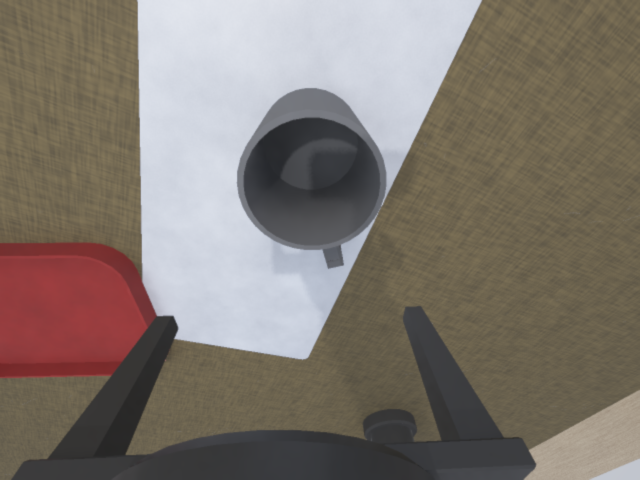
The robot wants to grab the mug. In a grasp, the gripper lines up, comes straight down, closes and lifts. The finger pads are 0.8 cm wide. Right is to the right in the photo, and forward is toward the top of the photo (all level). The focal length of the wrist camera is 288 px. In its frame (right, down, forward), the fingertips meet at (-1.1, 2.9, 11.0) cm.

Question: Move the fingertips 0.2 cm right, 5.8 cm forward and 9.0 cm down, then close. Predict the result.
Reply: It slips out as the fingers close.

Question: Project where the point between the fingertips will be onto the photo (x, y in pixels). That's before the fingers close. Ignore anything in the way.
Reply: (296, 109)

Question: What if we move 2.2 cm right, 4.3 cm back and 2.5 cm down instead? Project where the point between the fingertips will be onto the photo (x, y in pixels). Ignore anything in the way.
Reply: (338, 334)

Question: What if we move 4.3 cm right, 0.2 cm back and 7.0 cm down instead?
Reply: (370, 224)

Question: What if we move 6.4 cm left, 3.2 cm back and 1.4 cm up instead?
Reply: (131, 403)

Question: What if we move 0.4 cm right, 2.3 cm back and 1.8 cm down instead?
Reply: (304, 321)

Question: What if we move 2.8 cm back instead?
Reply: (294, 360)

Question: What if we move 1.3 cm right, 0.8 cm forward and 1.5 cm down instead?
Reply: (323, 275)

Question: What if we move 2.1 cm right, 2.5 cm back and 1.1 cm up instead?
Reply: (346, 378)

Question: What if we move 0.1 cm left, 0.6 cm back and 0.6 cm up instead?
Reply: (289, 341)
